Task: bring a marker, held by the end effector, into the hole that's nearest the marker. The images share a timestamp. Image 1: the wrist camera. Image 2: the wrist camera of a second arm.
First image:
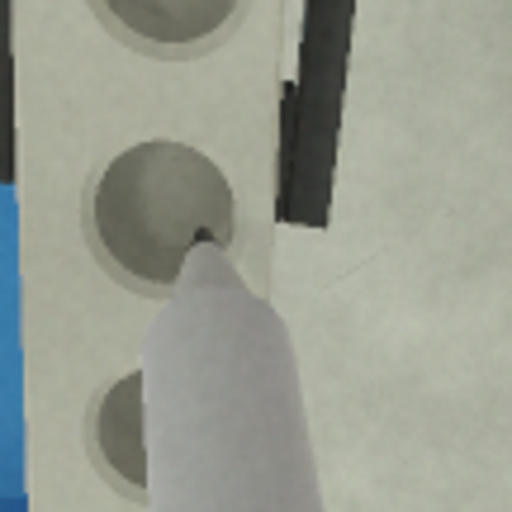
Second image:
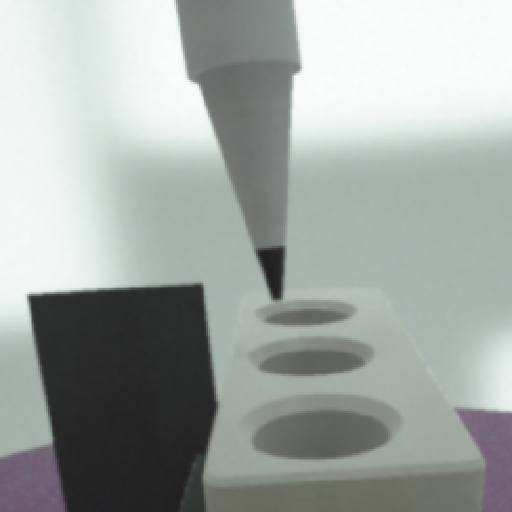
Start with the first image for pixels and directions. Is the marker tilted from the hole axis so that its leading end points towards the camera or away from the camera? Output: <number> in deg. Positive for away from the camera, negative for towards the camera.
-8
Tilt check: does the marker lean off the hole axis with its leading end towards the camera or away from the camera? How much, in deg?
towards, 8 deg
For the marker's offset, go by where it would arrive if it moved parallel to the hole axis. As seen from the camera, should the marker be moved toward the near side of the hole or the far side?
far
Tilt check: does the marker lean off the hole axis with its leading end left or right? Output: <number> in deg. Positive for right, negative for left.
-5
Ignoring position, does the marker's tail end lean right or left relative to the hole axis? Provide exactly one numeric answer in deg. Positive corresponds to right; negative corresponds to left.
5
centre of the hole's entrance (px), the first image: [165, 217]
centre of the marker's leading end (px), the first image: [203, 232]
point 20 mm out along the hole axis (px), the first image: [159, 259]
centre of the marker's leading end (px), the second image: [277, 300]
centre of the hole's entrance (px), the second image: [311, 354]
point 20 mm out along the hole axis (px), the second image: [305, 243]
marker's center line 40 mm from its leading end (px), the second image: [241, 44]
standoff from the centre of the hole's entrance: 10.6 mm
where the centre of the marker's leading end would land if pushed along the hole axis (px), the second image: [281, 358]
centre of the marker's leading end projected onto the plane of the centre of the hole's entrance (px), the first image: [204, 211]
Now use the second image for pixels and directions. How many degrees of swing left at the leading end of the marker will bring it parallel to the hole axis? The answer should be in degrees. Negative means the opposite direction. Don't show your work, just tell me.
4
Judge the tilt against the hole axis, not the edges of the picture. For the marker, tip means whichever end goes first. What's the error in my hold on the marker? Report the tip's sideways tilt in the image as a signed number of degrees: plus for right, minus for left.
4°
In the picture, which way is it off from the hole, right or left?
left
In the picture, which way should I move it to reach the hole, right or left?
right
